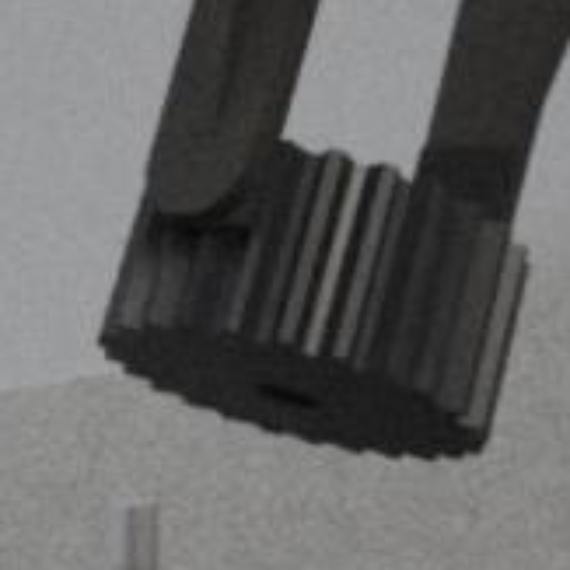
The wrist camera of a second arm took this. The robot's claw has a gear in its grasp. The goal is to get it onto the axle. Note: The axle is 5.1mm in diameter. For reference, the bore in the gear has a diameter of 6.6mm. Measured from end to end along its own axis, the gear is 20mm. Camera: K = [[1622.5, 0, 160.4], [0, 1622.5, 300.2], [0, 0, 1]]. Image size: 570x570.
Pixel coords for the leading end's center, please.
[288, 396]
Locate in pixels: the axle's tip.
[133, 501]
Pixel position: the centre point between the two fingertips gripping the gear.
[313, 311]
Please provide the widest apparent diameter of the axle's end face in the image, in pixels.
51 px
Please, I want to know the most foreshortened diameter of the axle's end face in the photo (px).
10 px
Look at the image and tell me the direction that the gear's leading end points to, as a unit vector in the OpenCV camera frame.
[-0.28, 0.92, -0.26]
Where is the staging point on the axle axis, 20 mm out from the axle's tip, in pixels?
[132, 301]
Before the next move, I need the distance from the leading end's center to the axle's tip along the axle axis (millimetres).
10 mm
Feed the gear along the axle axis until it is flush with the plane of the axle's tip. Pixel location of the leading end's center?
[288, 487]
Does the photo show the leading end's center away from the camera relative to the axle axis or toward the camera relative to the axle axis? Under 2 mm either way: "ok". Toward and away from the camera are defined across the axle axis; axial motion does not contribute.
away
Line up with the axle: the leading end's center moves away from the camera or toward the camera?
toward
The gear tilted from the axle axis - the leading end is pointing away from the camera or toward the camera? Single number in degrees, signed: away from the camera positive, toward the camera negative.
-21
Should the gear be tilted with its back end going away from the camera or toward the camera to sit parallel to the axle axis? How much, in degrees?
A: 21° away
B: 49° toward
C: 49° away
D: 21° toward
D
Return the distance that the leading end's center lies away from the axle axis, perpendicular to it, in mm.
18 mm
